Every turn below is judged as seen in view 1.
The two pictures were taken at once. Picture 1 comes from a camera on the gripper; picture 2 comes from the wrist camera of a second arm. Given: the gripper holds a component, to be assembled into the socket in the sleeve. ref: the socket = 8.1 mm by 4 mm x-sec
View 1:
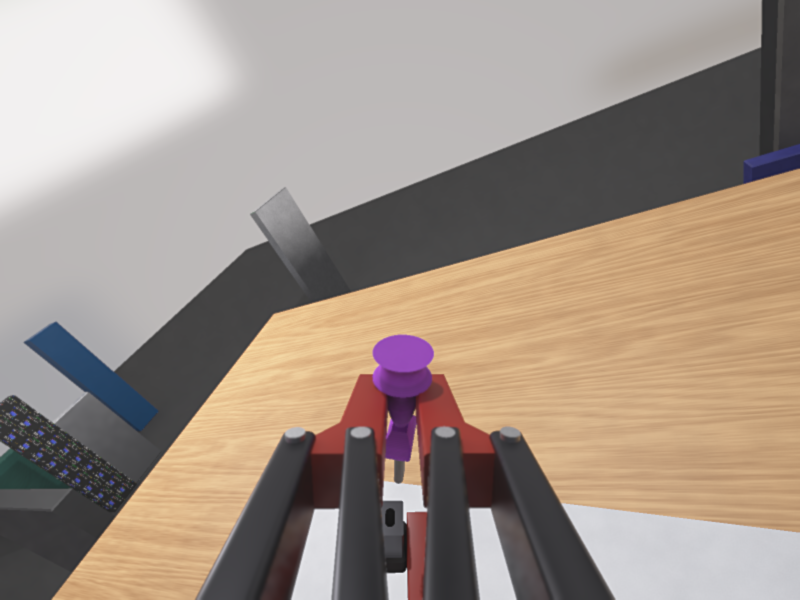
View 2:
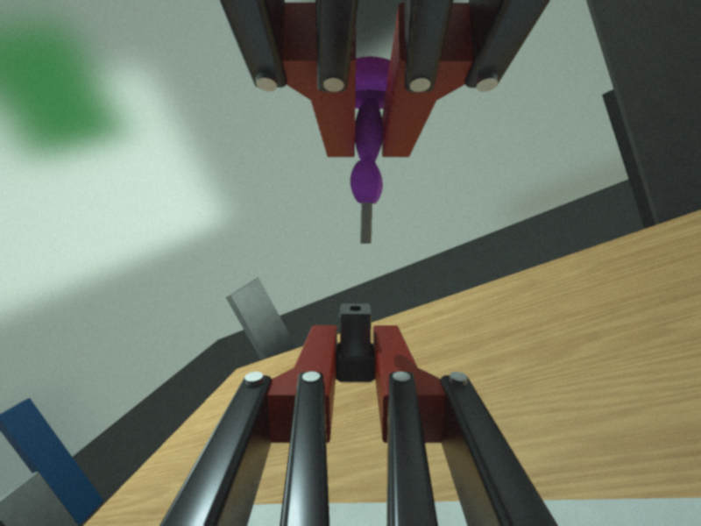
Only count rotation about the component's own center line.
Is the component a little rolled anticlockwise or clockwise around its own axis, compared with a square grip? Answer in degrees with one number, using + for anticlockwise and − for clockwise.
-9
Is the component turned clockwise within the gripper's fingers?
yes
